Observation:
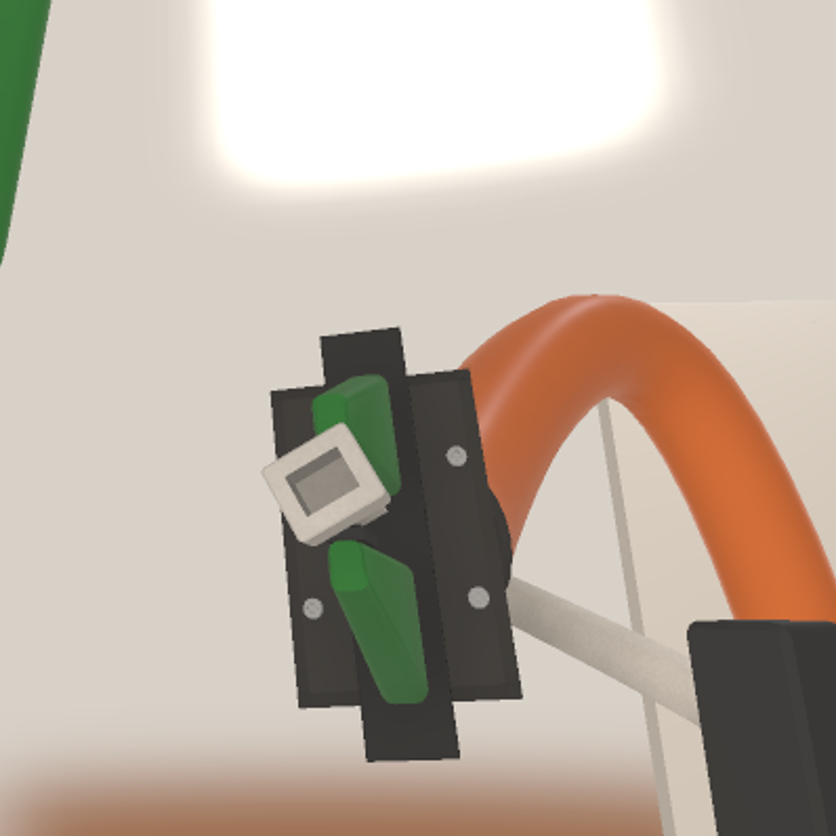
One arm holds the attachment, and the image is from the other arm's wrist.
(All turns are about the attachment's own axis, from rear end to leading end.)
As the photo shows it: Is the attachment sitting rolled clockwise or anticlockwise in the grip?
Anticlockwise

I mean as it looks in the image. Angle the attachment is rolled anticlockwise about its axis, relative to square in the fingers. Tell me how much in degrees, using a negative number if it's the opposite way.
25
